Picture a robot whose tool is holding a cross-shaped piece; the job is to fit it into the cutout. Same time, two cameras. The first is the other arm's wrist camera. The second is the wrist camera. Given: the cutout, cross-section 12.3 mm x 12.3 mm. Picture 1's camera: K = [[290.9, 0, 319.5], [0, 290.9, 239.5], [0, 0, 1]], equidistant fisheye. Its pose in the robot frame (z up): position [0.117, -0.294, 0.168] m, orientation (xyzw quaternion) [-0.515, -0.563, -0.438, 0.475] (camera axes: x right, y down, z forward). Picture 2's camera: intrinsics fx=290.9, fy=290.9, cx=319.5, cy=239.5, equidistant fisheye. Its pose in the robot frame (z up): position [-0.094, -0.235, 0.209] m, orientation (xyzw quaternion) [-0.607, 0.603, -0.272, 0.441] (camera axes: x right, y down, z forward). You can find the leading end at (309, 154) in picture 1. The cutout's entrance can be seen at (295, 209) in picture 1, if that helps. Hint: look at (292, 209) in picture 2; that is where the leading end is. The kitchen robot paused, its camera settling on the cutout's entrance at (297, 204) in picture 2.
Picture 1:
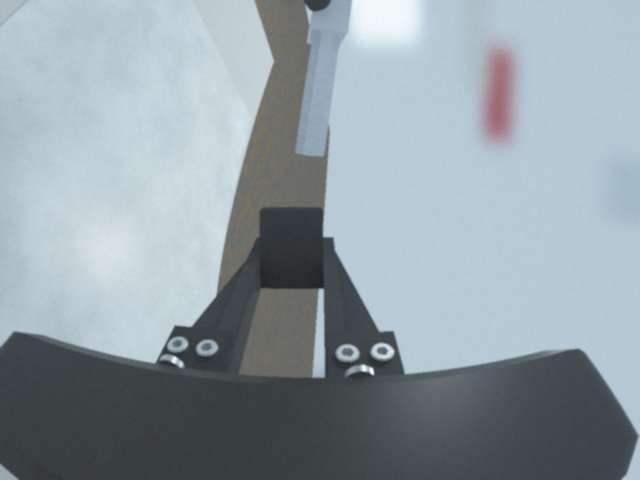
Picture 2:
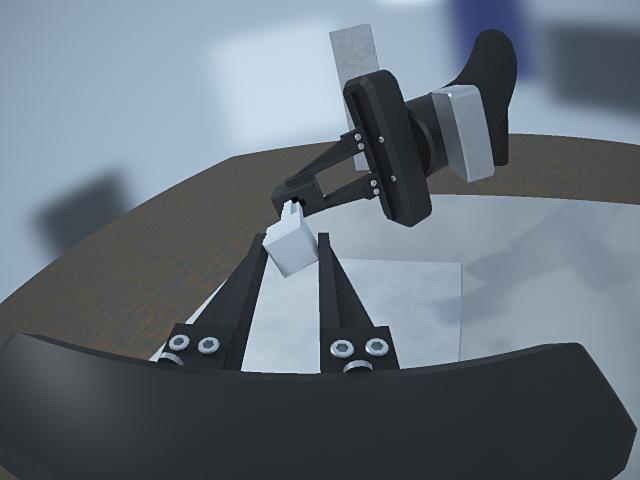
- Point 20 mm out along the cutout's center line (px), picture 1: (295, 161)
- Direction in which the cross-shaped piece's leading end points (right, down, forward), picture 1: [-0.13, 0.97, 0.19]
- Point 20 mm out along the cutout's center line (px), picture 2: (295, 215)
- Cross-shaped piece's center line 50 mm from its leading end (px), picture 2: (292, 231)
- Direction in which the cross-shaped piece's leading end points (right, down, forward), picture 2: [-0.09, -0.31, 0.95]
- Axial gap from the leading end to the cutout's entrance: 23.1 mm
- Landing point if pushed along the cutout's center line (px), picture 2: (294, 197)
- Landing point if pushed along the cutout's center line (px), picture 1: (309, 209)

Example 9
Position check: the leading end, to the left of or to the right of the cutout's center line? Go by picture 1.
Right

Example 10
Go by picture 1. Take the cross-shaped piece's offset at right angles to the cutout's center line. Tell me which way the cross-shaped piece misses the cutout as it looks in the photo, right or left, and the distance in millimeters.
Right, 5.7 millimeters

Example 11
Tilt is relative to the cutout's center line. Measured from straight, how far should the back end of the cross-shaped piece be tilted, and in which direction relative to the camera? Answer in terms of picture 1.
8°, away from the camera

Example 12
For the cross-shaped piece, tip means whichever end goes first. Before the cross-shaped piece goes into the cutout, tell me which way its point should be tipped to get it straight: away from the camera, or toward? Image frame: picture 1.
Toward

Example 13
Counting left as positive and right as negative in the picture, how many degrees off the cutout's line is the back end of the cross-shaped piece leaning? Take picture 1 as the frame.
-7°

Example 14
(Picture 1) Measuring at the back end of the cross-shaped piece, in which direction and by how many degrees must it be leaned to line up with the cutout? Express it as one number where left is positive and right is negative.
+7°

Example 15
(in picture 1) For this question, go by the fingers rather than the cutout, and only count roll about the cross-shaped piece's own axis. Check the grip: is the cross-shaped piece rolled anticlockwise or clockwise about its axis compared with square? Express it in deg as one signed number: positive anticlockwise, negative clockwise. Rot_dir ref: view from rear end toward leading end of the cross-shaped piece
28

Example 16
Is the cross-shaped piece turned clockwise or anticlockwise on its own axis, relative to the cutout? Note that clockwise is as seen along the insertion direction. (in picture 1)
Anticlockwise
